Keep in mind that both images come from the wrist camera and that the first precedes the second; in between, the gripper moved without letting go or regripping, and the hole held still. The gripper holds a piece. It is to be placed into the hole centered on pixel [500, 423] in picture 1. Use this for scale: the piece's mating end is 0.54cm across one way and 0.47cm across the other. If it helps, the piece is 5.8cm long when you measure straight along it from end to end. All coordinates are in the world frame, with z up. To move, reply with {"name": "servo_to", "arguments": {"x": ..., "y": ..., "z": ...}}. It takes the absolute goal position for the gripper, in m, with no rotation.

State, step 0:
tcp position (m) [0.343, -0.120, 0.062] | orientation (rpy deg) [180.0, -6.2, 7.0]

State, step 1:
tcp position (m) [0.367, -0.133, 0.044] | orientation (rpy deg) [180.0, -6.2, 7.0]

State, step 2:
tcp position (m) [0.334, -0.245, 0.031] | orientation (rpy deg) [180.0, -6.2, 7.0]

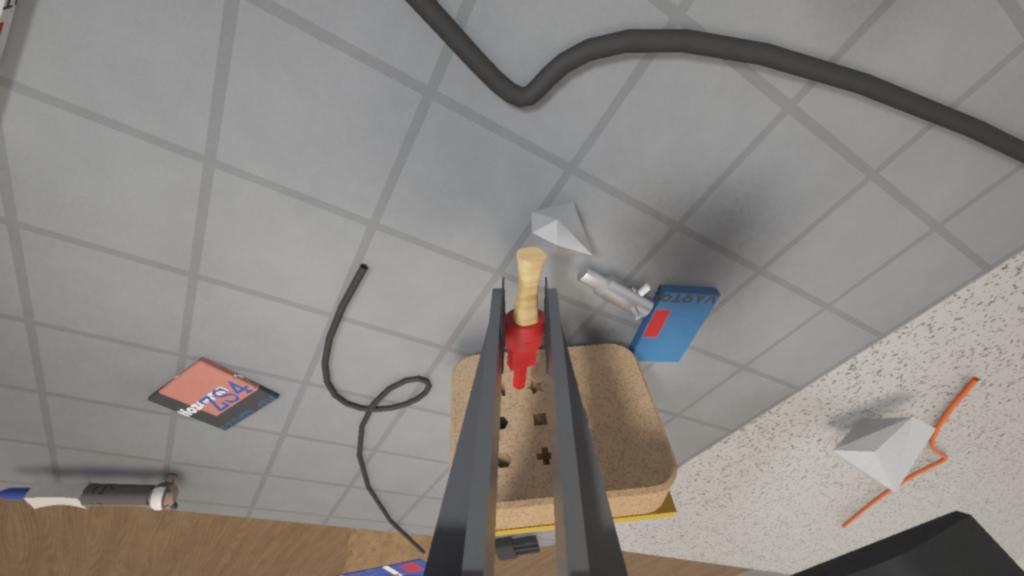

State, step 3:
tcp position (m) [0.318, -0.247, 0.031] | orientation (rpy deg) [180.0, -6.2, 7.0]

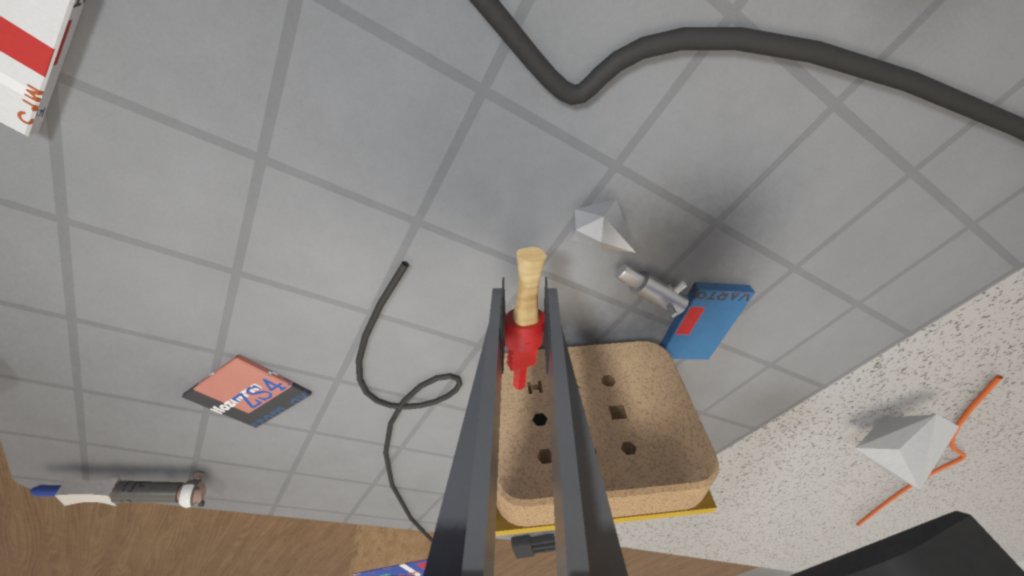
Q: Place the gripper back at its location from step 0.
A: {"name": "servo_to", "arguments": {"x": 0.343, "y": -0.120, "z": 0.062}}

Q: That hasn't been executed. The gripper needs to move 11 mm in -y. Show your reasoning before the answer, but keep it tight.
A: Now at [0.318, -0.247, 0.031]
Move by [0.000, -0.011, 0.000]
x: 0.318 + 0.000 = 0.318
y: -0.247 - 0.011 = -0.258
z: 0.031 + 0.000 = 0.031
Answer: {"name": "servo_to", "arguments": {"x": 0.318, "y": -0.258, "z": 0.031}}
